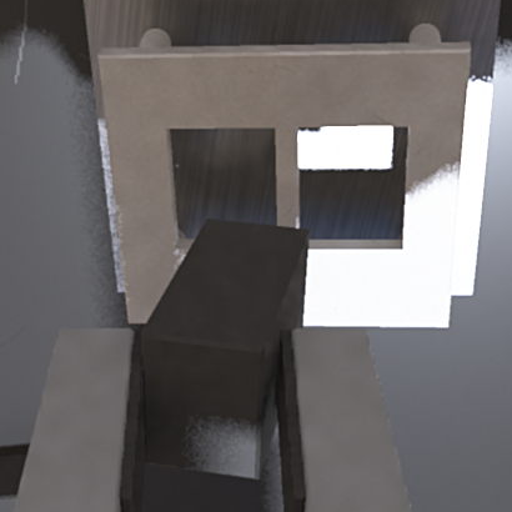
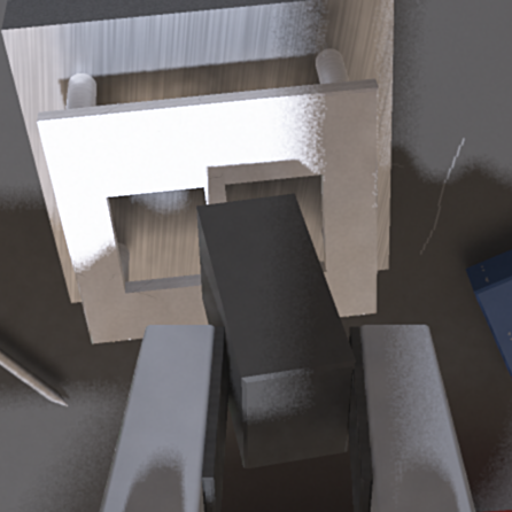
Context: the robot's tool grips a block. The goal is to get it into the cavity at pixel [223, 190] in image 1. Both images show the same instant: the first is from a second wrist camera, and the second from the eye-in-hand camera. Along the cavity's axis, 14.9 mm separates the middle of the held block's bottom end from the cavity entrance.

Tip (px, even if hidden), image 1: (256, 282)
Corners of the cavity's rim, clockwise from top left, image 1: (166, 128), (275, 127), (277, 249), (175, 249)
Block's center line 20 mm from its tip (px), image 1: (229, 343)
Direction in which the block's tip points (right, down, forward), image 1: [0.22, -0.52, 0.82]
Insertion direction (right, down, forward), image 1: [0.10, -0.60, 0.80]
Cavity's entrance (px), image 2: (277, 230)
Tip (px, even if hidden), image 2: (246, 246)
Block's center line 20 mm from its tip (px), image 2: (271, 331)
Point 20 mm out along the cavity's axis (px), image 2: (289, 300)
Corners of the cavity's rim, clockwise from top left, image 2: (224, 184), (323, 174), (326, 272), (235, 281)
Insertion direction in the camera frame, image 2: [-0.10, -0.70, 0.71]
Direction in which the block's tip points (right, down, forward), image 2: [-0.22, -0.74, 0.64]
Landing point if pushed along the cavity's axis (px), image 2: (239, 195)
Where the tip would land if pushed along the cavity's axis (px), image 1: (262, 236)

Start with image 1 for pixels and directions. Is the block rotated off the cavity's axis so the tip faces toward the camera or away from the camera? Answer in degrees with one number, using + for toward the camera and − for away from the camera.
-3

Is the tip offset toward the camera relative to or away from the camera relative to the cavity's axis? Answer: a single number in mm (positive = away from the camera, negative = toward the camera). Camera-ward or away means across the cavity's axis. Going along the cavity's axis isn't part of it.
6.9

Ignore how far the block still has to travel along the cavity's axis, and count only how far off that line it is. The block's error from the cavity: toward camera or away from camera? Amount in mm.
Away from camera, 6.9 mm.

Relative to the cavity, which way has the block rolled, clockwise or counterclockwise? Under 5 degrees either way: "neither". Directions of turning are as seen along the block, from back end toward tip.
neither

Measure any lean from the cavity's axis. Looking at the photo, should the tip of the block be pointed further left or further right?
It should be pointed further left.

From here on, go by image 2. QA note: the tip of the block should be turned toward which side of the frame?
Right

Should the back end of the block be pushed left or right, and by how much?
Left, 6°

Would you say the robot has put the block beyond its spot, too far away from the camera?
No
